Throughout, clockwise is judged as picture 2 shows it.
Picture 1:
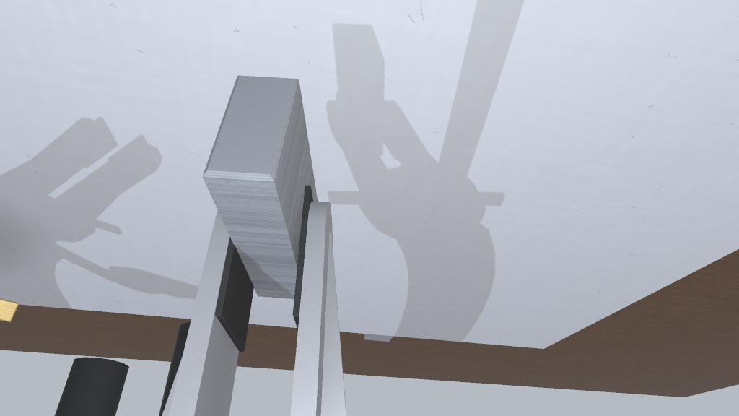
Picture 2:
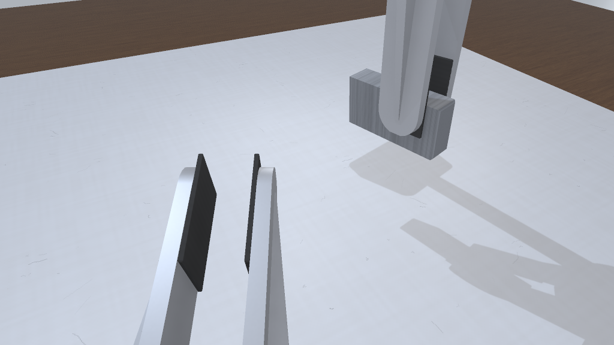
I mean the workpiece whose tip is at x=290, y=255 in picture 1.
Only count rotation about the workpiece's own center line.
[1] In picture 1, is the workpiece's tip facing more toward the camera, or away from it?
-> Away

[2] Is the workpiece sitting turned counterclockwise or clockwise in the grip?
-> Counterclockwise
